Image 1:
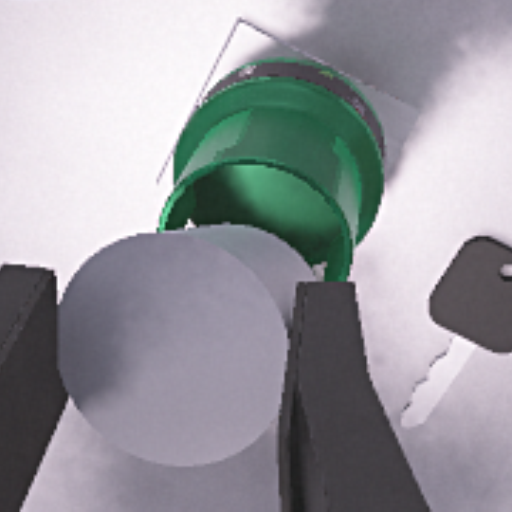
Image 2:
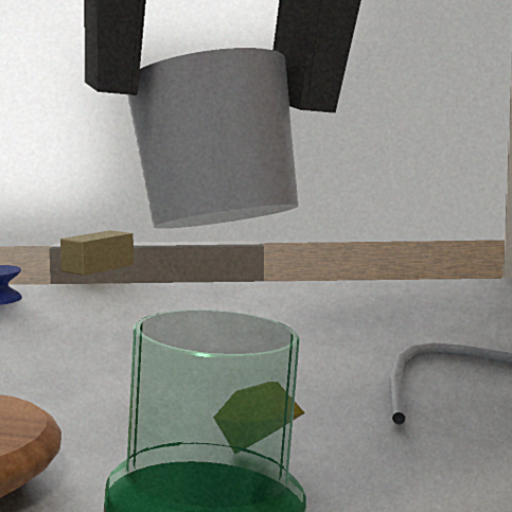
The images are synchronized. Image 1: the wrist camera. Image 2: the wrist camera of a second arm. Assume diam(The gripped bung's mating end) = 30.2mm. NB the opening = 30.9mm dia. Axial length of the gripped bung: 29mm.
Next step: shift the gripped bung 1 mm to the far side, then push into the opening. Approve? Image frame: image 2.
Not yet. Tilt the gripped bung's back end 12.1° right and 13.1° to the near side, pivoting on its leading end. Then make that move, and guide it straight in.
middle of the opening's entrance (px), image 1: (253, 248)
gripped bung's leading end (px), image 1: (232, 314)
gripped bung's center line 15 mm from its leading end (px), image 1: (202, 332)
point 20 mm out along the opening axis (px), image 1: (236, 297)
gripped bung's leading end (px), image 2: (225, 217)
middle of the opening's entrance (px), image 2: (216, 330)
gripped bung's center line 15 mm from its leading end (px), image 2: (214, 141)
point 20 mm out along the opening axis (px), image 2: (223, 232)
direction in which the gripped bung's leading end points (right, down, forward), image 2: [0.14, 0.99, -0.06]
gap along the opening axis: 23 mm
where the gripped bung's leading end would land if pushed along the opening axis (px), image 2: (217, 332)
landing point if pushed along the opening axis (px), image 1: (253, 255)
